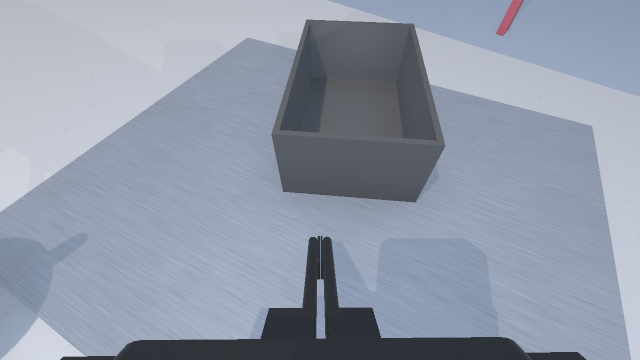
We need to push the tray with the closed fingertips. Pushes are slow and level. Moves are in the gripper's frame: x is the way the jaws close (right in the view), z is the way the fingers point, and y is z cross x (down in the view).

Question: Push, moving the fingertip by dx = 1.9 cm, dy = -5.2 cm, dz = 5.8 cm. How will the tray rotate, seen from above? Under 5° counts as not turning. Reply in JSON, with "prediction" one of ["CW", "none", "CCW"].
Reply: {"prediction": "none"}

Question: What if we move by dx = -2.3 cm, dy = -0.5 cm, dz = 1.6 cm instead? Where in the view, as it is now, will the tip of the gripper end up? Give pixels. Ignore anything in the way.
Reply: (284, 226)

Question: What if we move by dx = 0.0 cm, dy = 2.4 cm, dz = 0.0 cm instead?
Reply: (320, 281)

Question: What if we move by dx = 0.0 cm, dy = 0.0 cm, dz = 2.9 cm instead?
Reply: (320, 225)
